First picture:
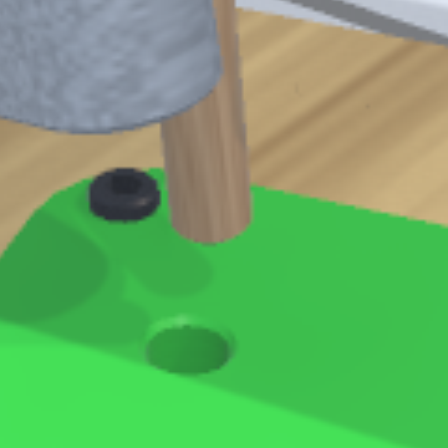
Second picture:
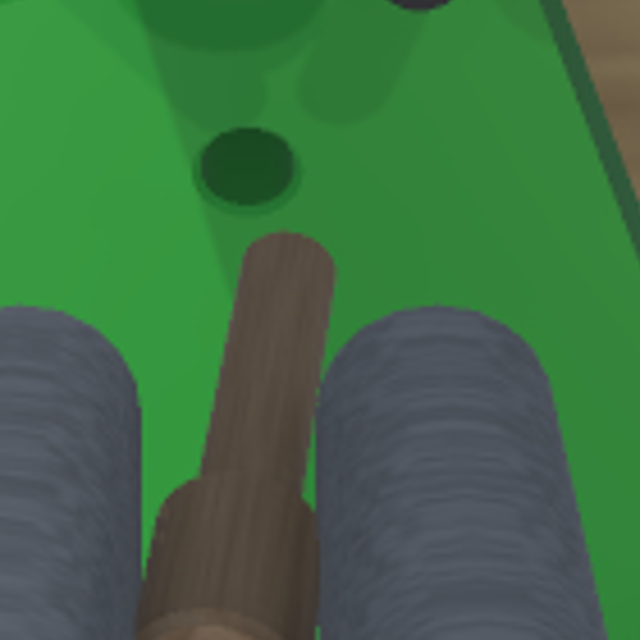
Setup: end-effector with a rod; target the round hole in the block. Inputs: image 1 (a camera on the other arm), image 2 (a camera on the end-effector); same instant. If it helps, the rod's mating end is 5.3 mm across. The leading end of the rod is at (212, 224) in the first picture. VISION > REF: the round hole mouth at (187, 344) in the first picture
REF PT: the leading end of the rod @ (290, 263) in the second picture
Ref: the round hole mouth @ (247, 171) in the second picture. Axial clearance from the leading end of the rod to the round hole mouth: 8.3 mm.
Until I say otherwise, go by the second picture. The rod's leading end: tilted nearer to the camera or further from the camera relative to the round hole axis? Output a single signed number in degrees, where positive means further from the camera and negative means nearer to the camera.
0.5
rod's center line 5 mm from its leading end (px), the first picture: (206, 162)
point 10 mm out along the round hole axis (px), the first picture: (189, 217)
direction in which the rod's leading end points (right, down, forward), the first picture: [0.12, 0.73, 0.67]
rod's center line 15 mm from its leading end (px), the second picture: (256, 450)
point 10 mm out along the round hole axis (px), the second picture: (248, 283)
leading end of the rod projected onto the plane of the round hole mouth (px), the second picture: (287, 171)
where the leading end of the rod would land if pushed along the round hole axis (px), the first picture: (210, 329)

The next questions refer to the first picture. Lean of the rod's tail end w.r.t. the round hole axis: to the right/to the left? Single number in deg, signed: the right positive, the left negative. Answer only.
-5.2

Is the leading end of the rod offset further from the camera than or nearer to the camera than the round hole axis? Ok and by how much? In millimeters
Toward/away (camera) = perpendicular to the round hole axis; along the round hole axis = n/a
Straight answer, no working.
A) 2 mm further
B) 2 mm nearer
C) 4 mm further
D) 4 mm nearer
A

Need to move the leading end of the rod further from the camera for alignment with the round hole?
no
